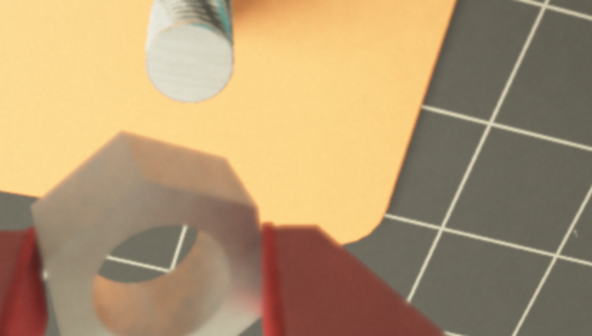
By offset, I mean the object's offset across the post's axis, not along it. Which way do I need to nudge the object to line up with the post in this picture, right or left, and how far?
Right, 5.6 mm
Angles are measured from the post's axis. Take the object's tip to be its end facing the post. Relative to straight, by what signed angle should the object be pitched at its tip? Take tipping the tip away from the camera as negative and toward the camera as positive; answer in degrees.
+4.8°
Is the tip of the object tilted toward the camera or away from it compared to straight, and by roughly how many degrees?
Away from the camera, 4.8°
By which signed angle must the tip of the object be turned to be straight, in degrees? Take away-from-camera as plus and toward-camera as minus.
-4.8°
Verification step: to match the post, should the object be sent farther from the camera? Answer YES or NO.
NO
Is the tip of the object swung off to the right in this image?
No.
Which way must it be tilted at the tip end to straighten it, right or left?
right
